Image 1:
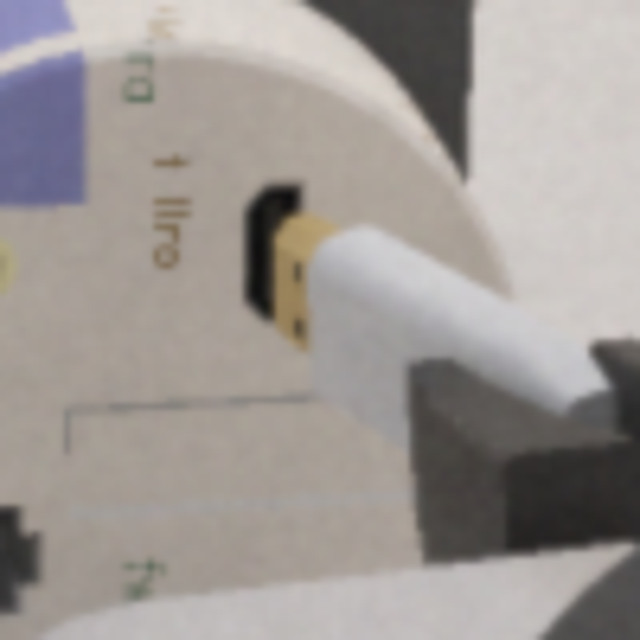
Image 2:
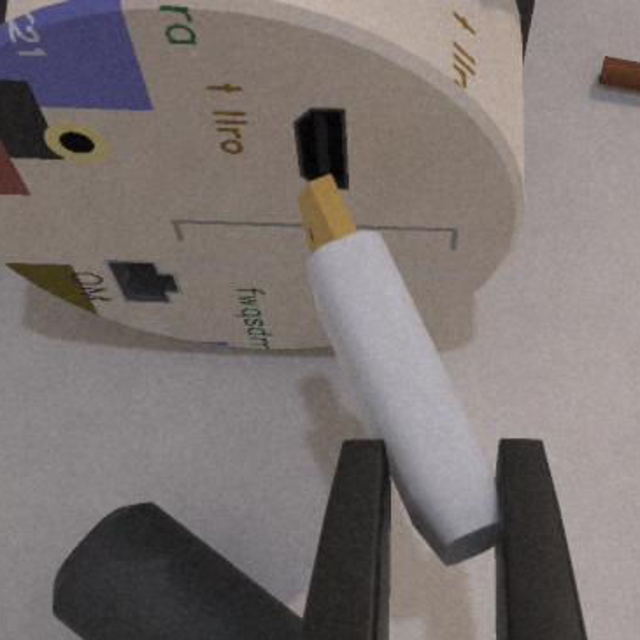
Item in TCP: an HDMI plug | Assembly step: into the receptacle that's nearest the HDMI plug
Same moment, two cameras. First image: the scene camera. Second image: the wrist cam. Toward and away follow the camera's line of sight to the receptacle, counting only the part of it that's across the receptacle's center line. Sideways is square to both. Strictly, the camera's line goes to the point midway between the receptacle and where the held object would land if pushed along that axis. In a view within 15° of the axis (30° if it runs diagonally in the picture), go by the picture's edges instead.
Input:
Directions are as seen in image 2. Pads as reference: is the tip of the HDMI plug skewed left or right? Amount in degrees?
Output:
24° left
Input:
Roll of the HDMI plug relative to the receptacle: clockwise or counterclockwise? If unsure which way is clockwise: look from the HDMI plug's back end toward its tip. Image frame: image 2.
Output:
counterclockwise
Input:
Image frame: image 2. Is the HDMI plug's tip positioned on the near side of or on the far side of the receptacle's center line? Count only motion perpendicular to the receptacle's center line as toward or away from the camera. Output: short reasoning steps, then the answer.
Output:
Image 2: tip at (318, 213), receptacle at (322, 150)
Image 1: tip at (292, 280), receptacle at (273, 253)
Let g be the gap along the axis, d the offset away from image 2's camera, and s the offset to the right in image 2
s ≈ 0.0 mm
In image 2 it looks 7.1 mm out along the axis: 0.8 g + 0.6 d = 7.1
In image 1 it looks 0.6 mm across the axis (right is positive): -0.48 d + 0.88 s = 0.6
Solving: g = 9.8 mm, d = -1.2 mm
Answer: near side
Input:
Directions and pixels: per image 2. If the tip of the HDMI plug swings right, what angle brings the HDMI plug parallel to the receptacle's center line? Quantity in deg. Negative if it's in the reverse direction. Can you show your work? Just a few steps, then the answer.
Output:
Tip at (318, 213)
30 mm back along its center line: (417, 426)
If it were straight, that would be at (307, 445)
The difference has a component of 109.1 px right
At about 8.82 px/mm, that's 109.1 / 8.82 = 12.4 mm
Its back end leans asin(12.4 / 30) = 24° that way, so its tip points left
Answer: +24
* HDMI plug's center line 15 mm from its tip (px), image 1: (382, 334)
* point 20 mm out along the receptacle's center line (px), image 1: (311, 334)
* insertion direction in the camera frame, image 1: [-0.10, -0.30, 0.95]
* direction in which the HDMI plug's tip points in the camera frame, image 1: [-0.50, -0.26, 0.83]
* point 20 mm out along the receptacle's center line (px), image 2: (315, 293)
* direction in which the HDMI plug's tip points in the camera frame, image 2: [-0.40, -0.89, 0.24]
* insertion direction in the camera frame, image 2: [0.02, -0.96, 0.28]
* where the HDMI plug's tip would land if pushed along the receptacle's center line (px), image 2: (322, 144)
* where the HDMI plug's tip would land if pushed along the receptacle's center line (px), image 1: (274, 242)
